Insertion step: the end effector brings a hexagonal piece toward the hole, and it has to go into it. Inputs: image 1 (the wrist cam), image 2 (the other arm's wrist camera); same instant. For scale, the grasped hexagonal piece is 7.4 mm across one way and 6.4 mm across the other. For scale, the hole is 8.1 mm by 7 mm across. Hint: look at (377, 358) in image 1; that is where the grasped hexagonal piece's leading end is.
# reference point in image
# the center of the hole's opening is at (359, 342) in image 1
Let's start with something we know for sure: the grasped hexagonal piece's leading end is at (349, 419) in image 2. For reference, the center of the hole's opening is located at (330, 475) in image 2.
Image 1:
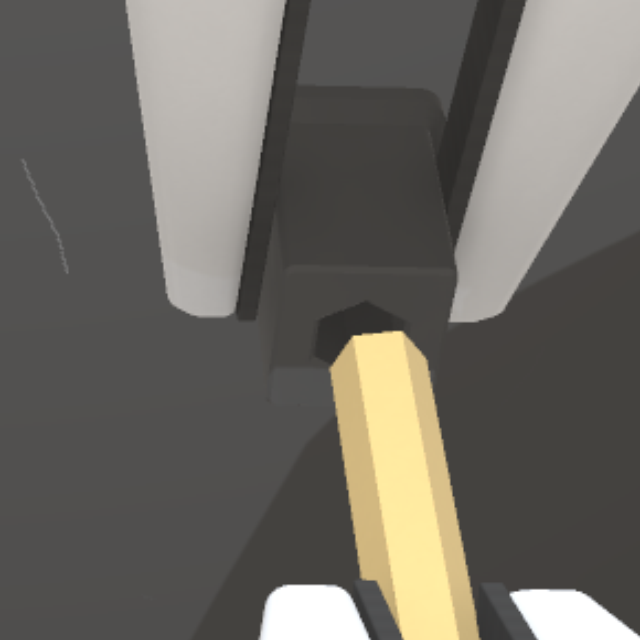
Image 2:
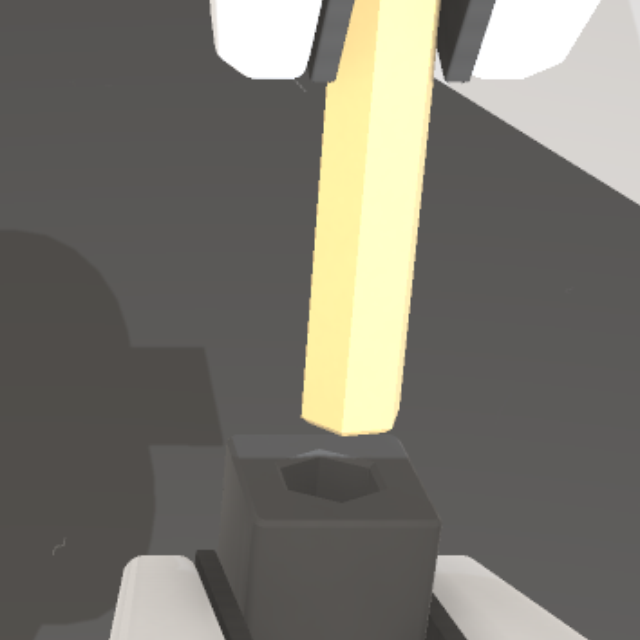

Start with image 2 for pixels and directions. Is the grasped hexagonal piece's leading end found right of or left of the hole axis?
right
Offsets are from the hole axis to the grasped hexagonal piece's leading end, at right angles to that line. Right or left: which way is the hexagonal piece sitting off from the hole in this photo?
right
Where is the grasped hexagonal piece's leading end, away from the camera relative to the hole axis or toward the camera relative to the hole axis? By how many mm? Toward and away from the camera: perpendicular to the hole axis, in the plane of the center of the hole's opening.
toward, 4 mm
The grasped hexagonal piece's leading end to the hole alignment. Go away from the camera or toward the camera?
away
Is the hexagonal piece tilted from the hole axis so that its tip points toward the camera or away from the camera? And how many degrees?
toward, 1°
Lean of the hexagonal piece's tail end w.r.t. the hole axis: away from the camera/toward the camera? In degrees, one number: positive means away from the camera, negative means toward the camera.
+1
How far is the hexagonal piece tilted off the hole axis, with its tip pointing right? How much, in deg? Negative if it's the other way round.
+1
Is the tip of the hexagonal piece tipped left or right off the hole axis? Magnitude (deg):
right, 1°
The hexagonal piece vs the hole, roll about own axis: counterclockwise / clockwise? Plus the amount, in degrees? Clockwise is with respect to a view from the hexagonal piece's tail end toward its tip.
clockwise, 21°
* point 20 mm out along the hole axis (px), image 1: (385, 520)
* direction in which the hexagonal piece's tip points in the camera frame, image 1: [-0.02, -0.75, 0.66]
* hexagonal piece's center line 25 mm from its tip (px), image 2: (380, 76)
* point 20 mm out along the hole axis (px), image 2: (358, 227)
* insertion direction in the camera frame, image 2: [0.00, 0.89, 0.46]
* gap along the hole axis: 7 mm
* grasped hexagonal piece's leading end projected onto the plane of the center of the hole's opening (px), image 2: (340, 502)
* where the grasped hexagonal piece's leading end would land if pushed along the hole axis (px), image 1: (368, 301)
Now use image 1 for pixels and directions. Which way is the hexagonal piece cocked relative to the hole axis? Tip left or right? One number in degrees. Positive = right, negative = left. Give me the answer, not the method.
-1
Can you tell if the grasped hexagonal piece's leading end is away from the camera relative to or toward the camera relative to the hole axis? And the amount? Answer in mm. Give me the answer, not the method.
toward, 4 mm
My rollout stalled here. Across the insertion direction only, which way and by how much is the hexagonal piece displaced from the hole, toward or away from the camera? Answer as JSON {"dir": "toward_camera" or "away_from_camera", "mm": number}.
{"dir": "toward_camera", "mm": 4}
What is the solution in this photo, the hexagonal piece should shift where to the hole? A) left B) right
A
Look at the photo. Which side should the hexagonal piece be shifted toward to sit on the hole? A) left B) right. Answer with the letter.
A
